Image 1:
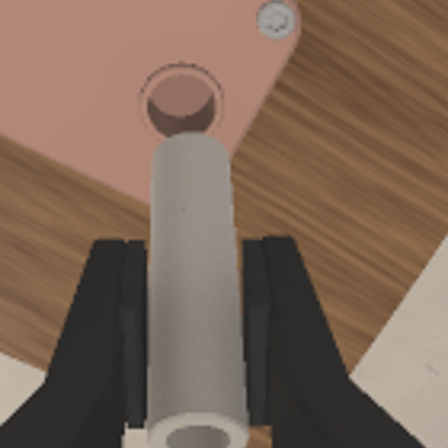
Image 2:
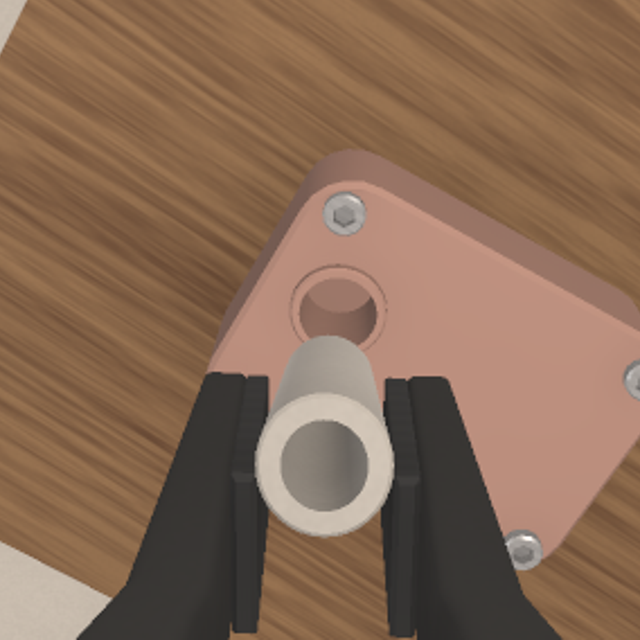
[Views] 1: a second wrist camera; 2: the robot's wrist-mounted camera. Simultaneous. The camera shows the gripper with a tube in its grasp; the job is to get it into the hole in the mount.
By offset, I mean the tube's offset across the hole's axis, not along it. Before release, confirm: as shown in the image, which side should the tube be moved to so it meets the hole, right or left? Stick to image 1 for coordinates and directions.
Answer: Left

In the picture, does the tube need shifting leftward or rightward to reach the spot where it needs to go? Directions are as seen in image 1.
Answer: It needs shifting leftward.

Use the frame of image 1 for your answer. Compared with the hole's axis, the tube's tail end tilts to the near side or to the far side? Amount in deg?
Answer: far side, 21 degrees

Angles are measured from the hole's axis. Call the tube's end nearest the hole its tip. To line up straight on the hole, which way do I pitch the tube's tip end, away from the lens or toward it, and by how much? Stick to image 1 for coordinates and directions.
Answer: Away from the lens, 21°

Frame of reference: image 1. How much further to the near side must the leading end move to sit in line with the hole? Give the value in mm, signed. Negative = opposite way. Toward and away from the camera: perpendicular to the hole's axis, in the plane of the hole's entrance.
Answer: 1.4

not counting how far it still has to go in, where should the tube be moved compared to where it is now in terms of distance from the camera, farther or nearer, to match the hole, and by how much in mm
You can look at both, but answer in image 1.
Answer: nearer, 1.4 mm

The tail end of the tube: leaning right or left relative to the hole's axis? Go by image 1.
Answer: left

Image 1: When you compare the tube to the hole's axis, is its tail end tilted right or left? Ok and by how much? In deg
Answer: left, 2 degrees
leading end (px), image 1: [190, 162]
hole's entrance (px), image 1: [181, 107]
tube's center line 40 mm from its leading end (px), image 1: [197, 402]
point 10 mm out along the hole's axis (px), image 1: [183, 127]
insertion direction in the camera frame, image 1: [-0.03, -0.33, 0.94]
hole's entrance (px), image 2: [338, 314]
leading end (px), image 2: [328, 380]
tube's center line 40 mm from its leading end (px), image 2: [325, 451]
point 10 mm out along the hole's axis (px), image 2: [336, 347]
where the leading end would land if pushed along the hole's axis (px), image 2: [333, 305]
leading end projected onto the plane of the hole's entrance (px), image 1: [186, 115]

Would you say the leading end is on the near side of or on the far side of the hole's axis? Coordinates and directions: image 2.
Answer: near side

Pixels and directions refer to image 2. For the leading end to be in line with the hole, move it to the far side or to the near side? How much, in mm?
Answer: far side, 1.3 mm

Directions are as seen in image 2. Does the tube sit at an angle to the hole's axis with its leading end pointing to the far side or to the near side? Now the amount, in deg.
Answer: far side, 21 degrees

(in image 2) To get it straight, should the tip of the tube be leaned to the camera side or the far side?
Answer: Lean it 21° to the camera side.
